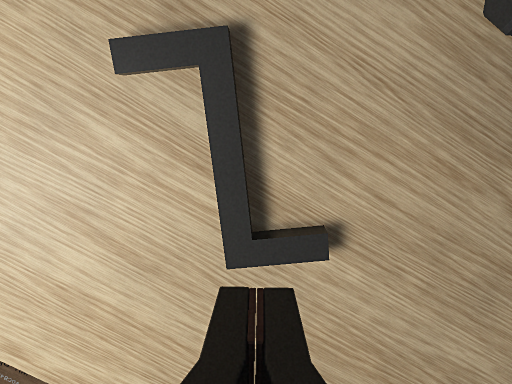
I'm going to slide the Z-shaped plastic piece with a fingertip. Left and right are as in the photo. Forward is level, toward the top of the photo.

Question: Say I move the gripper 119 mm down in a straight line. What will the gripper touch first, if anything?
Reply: Nothing
